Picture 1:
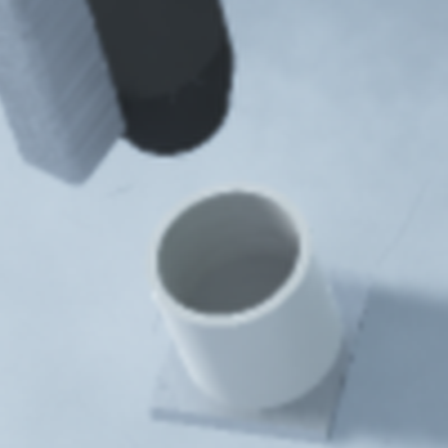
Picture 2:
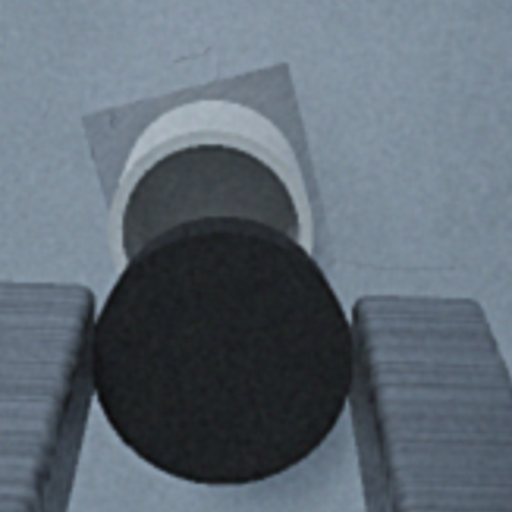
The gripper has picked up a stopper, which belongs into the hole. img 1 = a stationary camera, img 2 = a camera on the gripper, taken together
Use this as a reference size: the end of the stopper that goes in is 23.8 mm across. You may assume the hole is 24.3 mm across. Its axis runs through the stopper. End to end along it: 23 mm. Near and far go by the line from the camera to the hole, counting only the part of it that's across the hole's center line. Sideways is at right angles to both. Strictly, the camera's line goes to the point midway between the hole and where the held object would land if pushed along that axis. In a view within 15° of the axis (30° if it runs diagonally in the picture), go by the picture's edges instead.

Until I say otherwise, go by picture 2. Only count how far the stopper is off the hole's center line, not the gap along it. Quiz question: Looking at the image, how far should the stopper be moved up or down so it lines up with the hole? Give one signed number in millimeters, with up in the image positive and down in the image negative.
-1.4 mm
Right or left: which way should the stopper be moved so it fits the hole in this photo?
left
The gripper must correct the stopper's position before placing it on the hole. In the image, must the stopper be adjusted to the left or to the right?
To the left
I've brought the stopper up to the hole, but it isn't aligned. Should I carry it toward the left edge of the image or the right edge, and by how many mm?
The left edge, 1.9 mm
